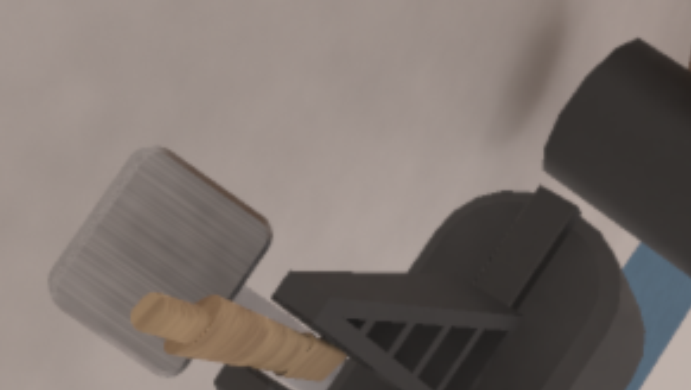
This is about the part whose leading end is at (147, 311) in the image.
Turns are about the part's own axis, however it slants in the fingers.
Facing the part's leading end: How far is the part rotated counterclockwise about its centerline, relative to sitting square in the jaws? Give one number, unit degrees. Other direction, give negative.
-14.1
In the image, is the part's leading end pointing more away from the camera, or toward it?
toward
